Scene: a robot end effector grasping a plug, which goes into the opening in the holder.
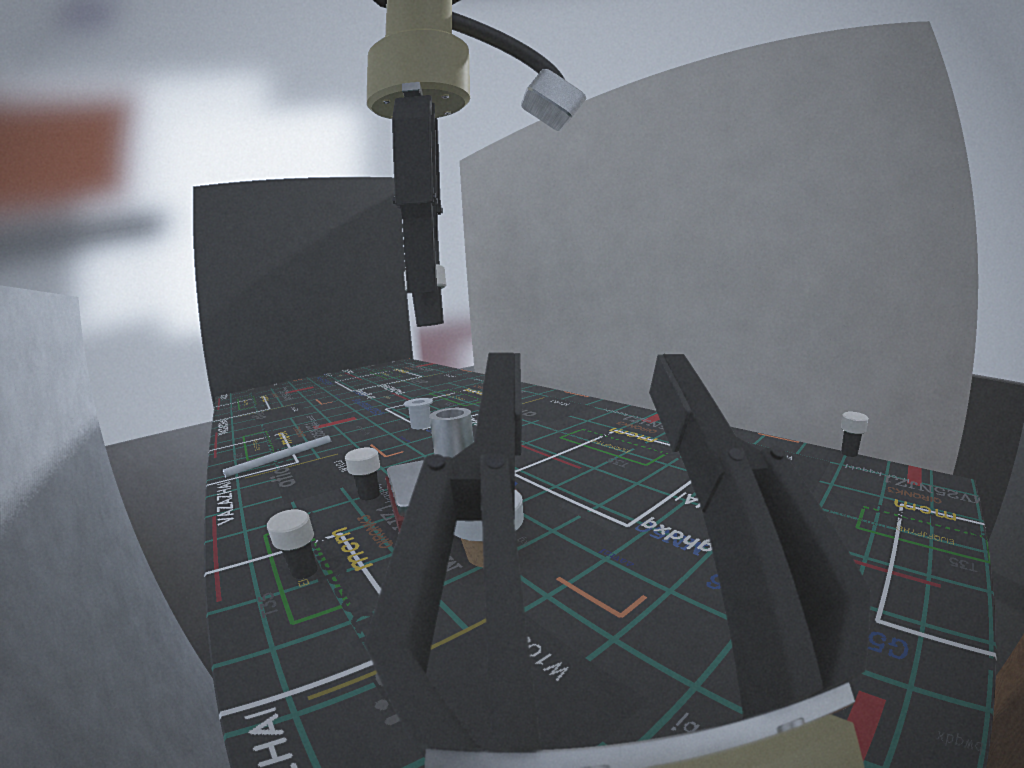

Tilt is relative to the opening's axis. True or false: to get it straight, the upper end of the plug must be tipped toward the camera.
True
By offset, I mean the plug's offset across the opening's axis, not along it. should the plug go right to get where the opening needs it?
yes
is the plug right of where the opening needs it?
no
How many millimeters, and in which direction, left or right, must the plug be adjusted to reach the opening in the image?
7.5 mm, right
